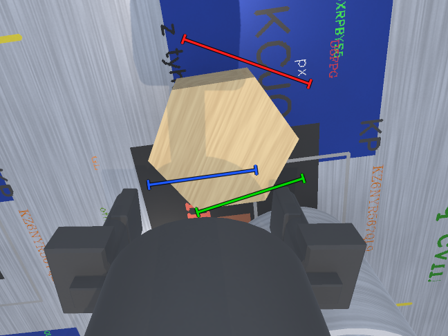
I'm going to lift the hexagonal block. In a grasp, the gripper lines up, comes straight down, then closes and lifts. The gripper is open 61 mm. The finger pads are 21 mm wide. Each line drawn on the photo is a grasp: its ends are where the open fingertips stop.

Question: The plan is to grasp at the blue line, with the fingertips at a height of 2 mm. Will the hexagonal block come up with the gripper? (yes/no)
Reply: no
